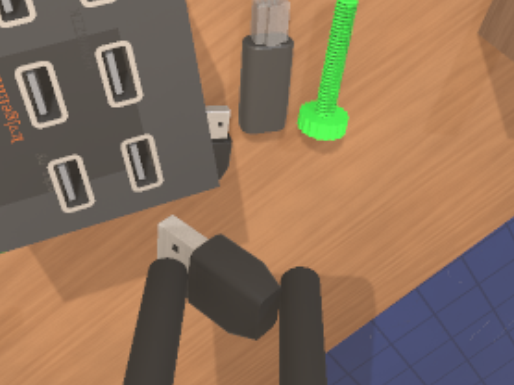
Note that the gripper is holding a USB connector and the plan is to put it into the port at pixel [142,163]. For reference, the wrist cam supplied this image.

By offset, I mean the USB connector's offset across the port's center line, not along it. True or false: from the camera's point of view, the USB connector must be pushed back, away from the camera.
False
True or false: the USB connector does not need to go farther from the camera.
True
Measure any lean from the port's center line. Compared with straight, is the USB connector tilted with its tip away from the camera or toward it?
It's tilted with its tip toward the camera.
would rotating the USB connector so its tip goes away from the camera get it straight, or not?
yes
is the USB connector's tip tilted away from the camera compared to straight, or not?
no
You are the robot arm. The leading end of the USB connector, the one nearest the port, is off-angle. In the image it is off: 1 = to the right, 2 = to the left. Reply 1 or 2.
2
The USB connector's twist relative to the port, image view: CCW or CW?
CW
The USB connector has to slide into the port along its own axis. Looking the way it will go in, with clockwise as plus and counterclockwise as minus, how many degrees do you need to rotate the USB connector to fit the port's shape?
-11.4°
